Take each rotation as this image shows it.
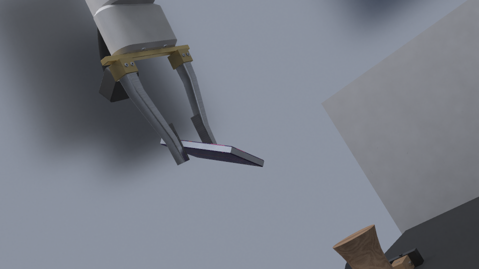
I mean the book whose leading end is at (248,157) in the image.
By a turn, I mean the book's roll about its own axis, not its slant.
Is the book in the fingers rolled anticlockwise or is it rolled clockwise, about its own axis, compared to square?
Clockwise
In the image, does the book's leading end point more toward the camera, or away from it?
Toward
